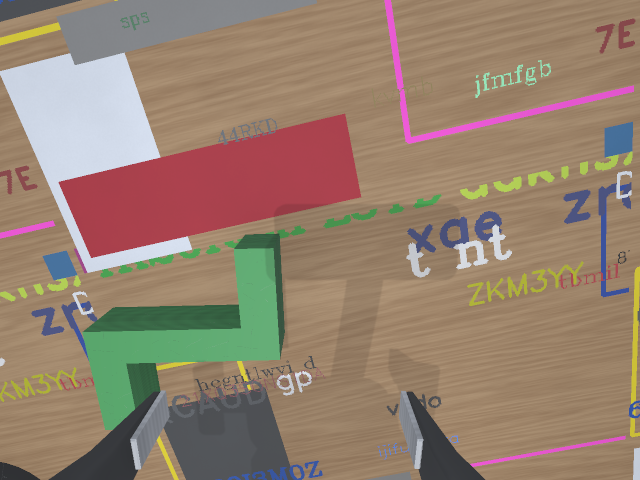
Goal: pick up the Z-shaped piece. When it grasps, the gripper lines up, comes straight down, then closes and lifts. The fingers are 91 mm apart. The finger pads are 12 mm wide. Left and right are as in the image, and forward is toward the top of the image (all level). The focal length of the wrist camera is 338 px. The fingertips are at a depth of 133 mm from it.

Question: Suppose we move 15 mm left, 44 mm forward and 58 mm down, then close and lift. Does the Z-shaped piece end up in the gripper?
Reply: Yes
